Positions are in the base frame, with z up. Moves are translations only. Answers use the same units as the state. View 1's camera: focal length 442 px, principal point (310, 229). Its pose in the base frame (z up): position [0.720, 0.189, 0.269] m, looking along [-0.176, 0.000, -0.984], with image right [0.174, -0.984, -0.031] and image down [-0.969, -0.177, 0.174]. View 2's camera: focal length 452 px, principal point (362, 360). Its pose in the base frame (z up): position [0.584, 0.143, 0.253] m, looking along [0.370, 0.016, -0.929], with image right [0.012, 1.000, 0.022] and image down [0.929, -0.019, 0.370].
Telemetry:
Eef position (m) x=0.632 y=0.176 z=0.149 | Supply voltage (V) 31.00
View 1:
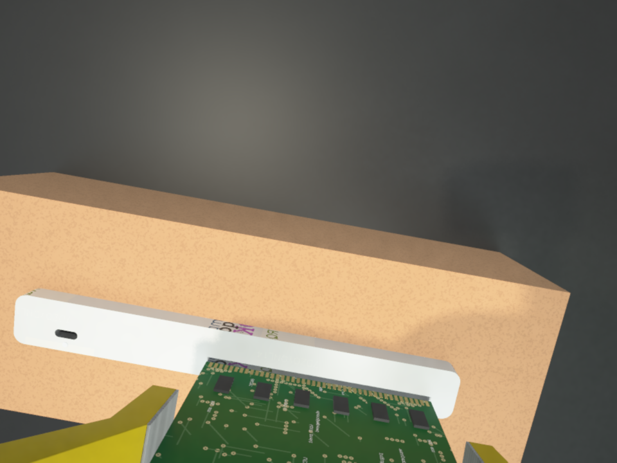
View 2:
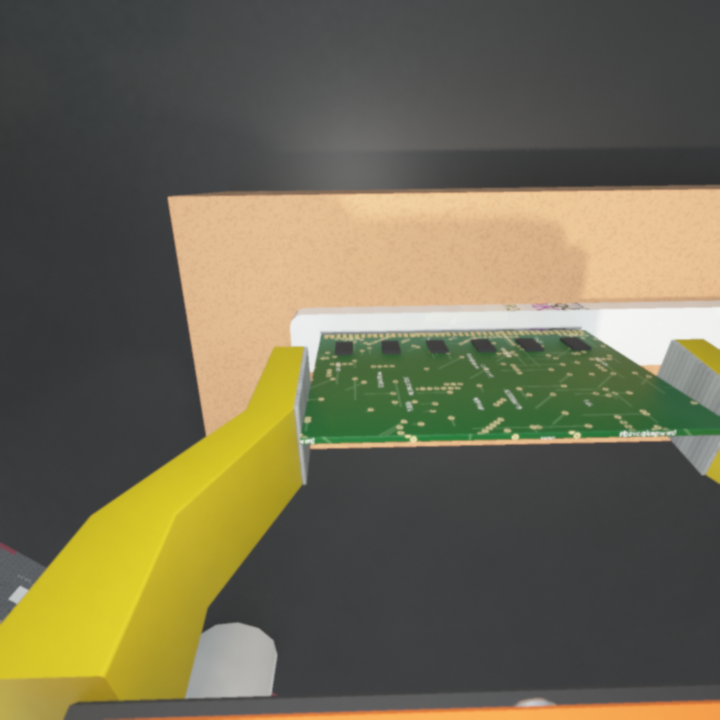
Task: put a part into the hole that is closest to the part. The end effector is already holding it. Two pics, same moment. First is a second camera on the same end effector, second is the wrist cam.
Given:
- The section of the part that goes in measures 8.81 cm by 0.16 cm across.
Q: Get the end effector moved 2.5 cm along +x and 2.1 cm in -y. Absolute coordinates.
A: x=0.657 y=0.155 z=0.149
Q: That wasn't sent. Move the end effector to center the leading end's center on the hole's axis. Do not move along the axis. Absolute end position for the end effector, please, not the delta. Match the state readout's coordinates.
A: x=0.632 y=0.176 z=0.149
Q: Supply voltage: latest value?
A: 31.00 V
